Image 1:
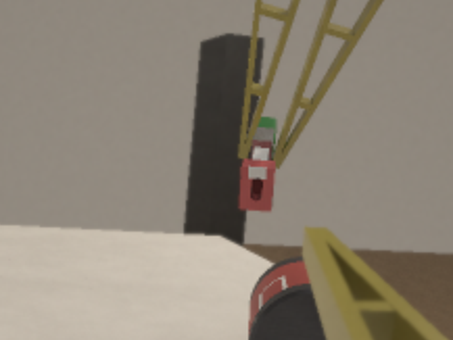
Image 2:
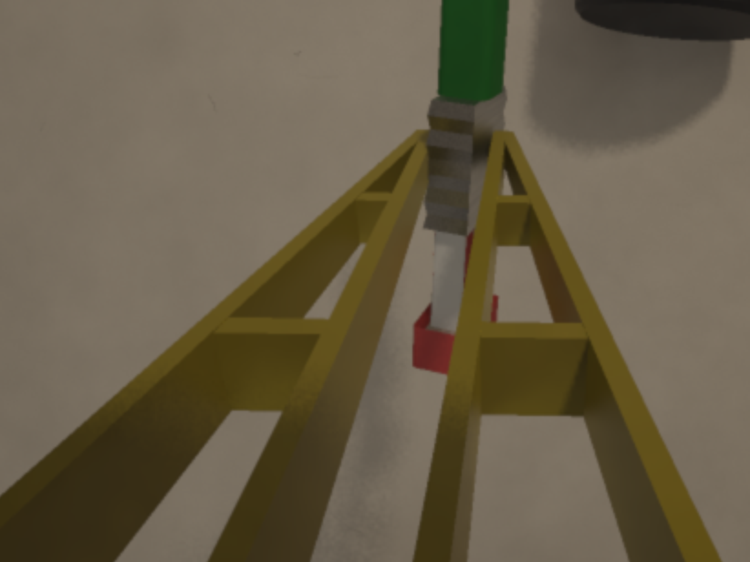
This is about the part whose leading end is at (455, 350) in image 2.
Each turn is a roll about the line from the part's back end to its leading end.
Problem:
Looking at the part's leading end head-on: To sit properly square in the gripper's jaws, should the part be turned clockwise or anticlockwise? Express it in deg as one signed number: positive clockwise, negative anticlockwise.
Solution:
13
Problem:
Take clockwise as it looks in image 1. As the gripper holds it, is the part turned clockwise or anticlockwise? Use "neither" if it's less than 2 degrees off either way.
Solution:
anticlockwise
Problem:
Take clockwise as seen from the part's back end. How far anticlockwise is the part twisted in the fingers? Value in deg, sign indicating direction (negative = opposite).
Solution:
-13
